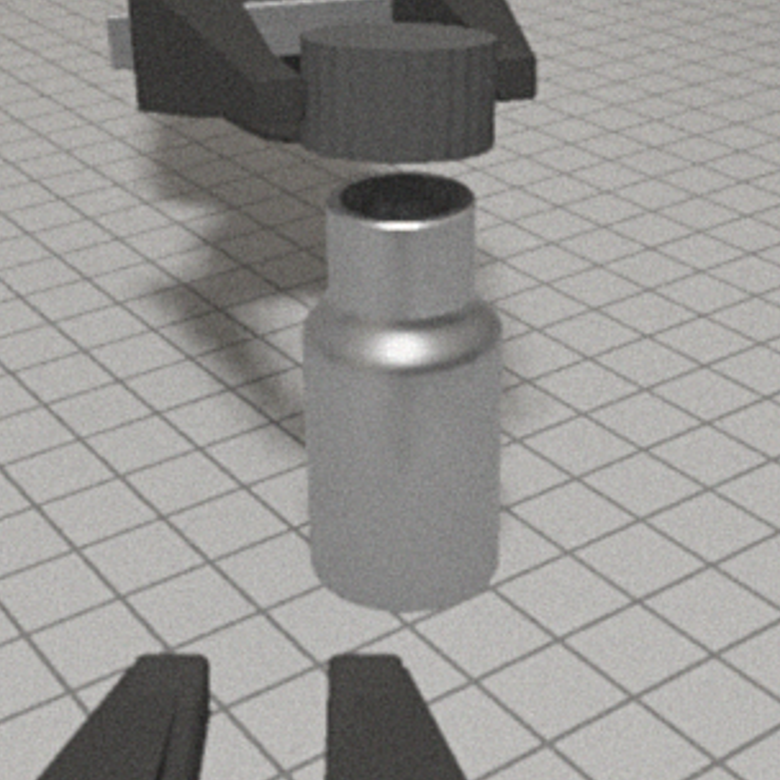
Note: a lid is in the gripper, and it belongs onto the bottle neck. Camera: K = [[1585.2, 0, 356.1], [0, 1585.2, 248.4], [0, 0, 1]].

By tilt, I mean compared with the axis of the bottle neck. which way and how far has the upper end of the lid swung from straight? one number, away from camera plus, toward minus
+8°

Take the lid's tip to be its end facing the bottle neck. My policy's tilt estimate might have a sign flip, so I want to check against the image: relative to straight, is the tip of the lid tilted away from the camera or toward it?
The tip is tilted toward the camera.

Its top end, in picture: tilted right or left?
right

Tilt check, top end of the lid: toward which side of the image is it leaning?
Right

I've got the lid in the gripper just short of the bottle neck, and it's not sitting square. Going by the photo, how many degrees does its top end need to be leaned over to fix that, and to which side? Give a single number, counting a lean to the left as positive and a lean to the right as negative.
2°

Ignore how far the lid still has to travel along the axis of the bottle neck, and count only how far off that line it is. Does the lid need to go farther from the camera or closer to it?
Closer to the camera, by 2 mm.

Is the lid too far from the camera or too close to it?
Too far from the camera, by 2 mm.
